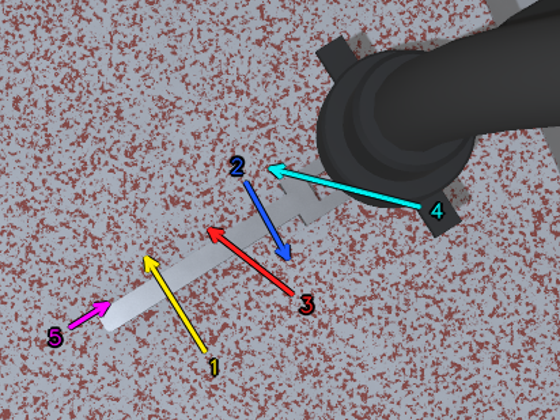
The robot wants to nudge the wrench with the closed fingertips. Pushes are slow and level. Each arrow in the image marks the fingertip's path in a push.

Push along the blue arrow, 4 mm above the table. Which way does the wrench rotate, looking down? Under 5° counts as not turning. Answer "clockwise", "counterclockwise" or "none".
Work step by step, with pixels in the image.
The push goes from (246, 182) to (287, 257).
In the image, it goes mostly down.
The center of mass is at (231, 243).
The push's line passes right of the center of mass.
Pushing down, right of the center of mass, turns it clockwise.
Answer: clockwise
